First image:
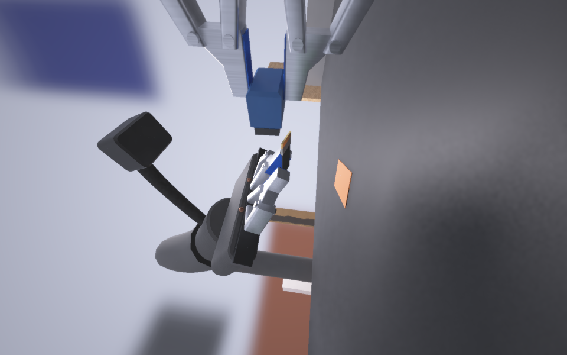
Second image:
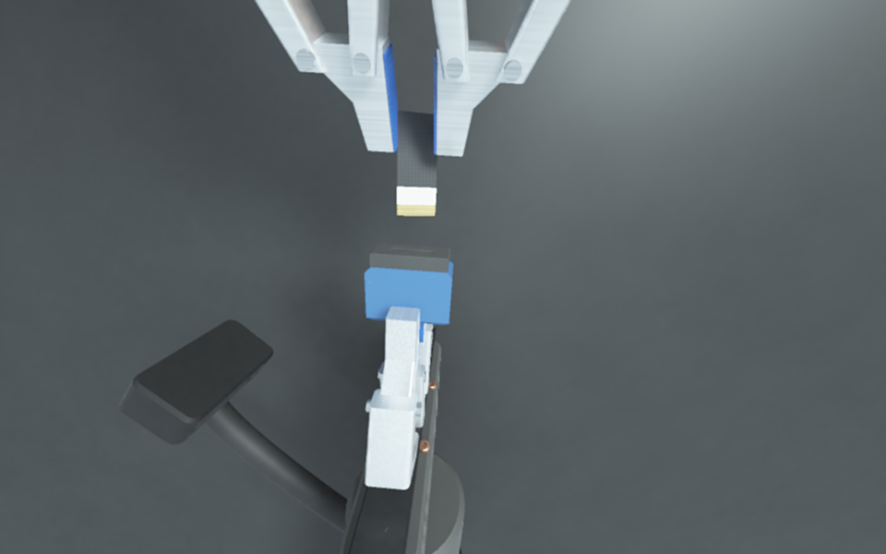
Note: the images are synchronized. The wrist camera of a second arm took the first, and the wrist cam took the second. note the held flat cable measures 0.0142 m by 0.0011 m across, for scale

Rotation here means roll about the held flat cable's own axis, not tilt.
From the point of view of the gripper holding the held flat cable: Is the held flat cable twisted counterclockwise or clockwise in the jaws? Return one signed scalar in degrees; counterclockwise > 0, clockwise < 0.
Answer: 19
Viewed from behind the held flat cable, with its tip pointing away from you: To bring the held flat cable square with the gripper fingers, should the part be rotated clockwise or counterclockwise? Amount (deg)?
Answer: 19° clockwise
